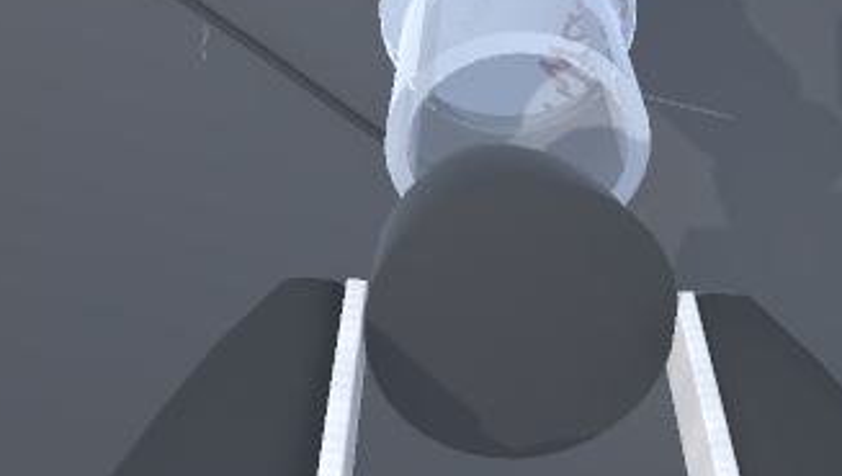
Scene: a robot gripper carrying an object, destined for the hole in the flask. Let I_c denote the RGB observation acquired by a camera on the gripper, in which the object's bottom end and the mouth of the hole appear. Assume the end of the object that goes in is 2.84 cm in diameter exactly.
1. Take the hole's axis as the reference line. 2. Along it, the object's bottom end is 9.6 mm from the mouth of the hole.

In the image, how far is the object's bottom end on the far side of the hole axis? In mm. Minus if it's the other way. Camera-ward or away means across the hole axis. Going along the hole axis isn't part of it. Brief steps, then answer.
Leading end at (490, 226), hole at (518, 151)
Gap along the axis ≈ 9.6 mm
Pushed straight in, it lands at (489, 181)
Its miss has a component of 28.9 px to the far side
Scale that way ≈ 6.19 px/mm
Offset = 28.9 / 6.19 = 4.7 mm
Final answer: 4.7
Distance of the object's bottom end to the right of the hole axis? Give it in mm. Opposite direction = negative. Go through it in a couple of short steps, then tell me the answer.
Leading end at (490, 226), hole at (518, 151)
Gap along the axis ≈ 9.6 mm
Pushed straight in, it lands at (489, 181)
Its miss has a component of 29.9 px left
Scale that way ≈ 7.56 px/mm
Offset = 29.9 / 7.56 = 4.0 mm
Final answer: -4.0
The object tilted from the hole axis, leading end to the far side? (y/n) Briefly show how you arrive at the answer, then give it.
Leading end at (490, 226)
20 mm back along its center line: (512, 291)
If it were straight, that would be at (493, 340)
The difference has a component of 40.7 px to the near side
At about 6.69 px/mm, that's 40.7 / 6.69 = 6.1 mm
Its rear end leans asin(6.1 / 20) = 18° that way, so its leading end points to the far side
Final answer: yes
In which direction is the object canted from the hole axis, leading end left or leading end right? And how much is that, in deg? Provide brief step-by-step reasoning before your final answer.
Leading end at (490, 226)
20 mm back along its center line: (512, 291)
If it were straight, that would be at (493, 340)
The difference has a component of 21.1 px right
At about 9.54 px/mm, that's 21.1 / 9.54 = 2.2 mm
Its rear end leans asin(2.2 / 20) = 6° that way, so its leading end points left
Final answer: left, 6°
